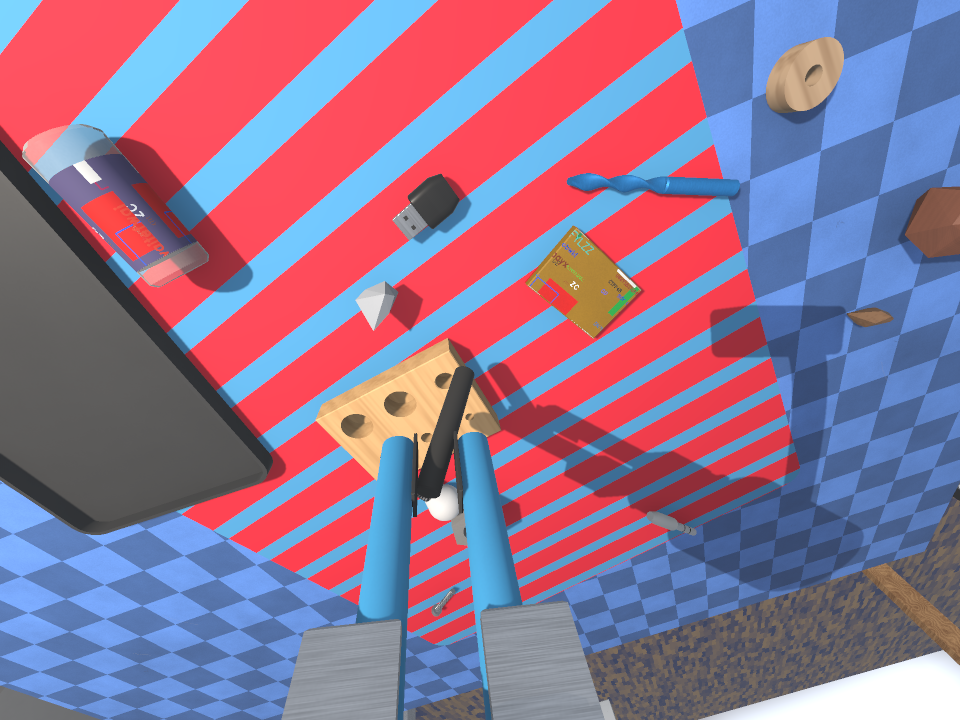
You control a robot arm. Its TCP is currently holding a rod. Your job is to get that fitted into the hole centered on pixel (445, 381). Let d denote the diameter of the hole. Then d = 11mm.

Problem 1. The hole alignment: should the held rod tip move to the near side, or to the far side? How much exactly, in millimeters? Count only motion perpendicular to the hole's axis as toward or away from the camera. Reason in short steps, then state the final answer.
Leading end at [464, 372], hole at [445, 381]
Gap along the axis ≈ 10.9 mm
Pushed straight in, it lands at [463, 362]
Its miss has a component of 16.9 px to the near side
Scale that way ≈ 1.51 px/mm
Offset = 16.9 / 1.51 = 11.2 mm
Final answer: Far side, 11.2 mm
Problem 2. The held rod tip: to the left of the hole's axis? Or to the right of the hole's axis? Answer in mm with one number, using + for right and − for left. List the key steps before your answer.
Leading end at [464, 372], hole at [445, 381]
Gap along the axis ≈ 10.9 mm
Pushed straight in, it lands at [463, 362]
Its miss has a component of 20.1 px right
Scale that way ≈ 1.78 px/mm
Offset = 20.1 / 1.78 = 11.3 mm
Final answer: 11.3
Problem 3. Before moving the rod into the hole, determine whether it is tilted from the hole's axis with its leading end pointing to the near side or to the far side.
Near side
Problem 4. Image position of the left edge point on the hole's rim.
[435, 382]
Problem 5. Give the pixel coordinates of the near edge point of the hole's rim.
[444, 373]
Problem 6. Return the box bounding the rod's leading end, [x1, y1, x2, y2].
[456, 366, 473, 378]
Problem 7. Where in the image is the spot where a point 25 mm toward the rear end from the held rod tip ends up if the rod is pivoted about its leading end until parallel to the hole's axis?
[469, 399]
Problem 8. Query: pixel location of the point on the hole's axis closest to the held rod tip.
[446, 392]
